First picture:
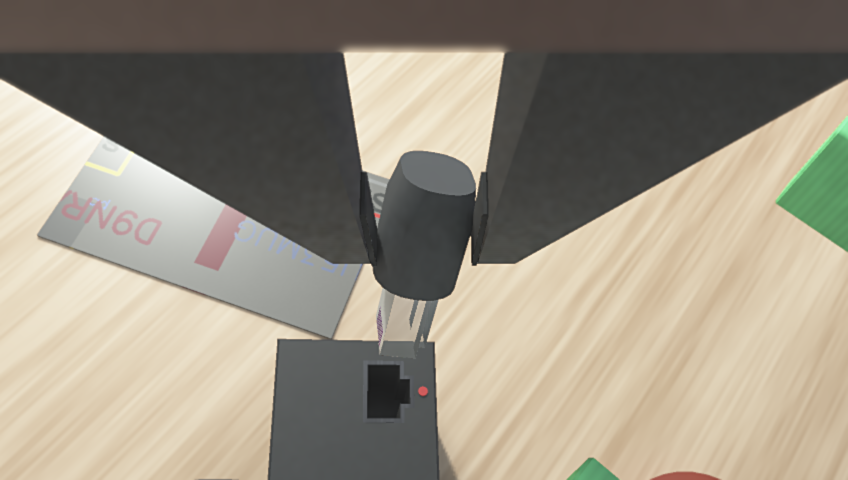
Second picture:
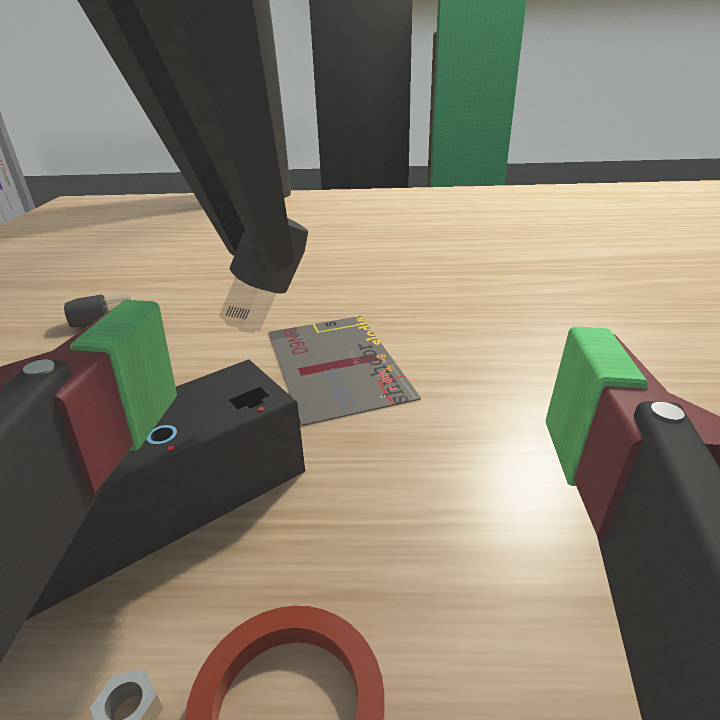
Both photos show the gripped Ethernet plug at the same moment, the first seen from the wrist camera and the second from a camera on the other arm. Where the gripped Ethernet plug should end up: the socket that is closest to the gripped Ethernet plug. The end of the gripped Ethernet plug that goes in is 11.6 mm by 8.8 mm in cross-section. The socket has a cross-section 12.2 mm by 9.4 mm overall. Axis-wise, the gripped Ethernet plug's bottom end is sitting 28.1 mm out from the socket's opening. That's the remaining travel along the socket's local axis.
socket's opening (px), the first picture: (383, 391)
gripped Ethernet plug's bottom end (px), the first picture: (394, 337)
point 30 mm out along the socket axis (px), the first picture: (395, 339)
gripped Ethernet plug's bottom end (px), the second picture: (239, 324)
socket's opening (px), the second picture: (249, 397)
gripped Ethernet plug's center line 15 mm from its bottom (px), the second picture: (257, 281)
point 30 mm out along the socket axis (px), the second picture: (235, 319)
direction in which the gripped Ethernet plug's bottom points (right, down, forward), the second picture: [-0.44, 0.84, 0.30]
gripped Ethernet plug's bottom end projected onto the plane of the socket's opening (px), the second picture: (252, 396)
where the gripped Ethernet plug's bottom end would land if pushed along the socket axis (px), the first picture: (383, 386)

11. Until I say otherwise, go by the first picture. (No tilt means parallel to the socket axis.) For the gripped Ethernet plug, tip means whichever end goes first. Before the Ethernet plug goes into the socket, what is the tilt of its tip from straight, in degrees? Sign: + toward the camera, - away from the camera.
+30°

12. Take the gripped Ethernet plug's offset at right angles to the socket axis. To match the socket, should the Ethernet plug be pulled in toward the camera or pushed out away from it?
Pulled in

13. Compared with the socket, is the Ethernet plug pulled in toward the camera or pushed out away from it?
Pushed out

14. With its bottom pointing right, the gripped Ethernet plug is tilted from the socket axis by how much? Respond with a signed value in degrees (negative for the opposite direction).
-2
